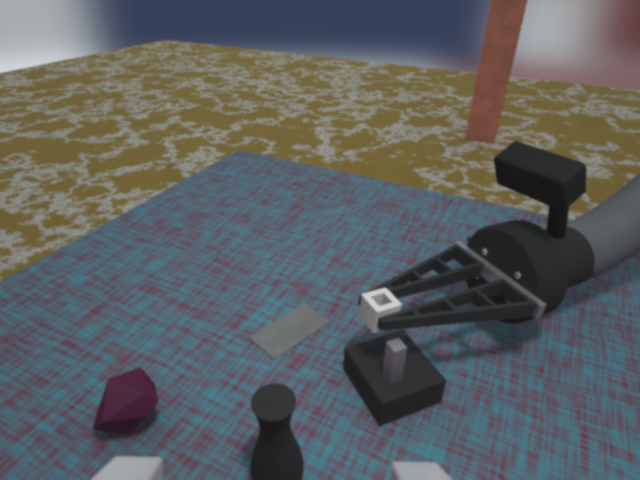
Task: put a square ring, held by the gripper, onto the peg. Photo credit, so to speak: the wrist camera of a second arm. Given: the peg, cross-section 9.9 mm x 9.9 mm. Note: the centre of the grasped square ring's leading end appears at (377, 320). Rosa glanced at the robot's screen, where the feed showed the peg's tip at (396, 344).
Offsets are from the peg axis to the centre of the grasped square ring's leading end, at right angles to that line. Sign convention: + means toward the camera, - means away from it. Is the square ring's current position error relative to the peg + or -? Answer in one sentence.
The error is -.
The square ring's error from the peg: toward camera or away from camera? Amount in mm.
Away from camera, 18 mm.
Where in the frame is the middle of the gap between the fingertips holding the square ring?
(369, 312)
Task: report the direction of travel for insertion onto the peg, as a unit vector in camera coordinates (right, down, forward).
[-0.01, 0.85, 0.53]
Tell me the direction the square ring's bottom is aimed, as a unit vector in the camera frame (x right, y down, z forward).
[-0.05, 0.85, 0.52]
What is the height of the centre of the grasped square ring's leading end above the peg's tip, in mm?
2 mm
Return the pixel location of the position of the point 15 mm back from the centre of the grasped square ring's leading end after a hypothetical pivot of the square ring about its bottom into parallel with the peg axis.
(379, 304)
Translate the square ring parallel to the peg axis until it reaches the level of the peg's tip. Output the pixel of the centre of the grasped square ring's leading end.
(377, 322)
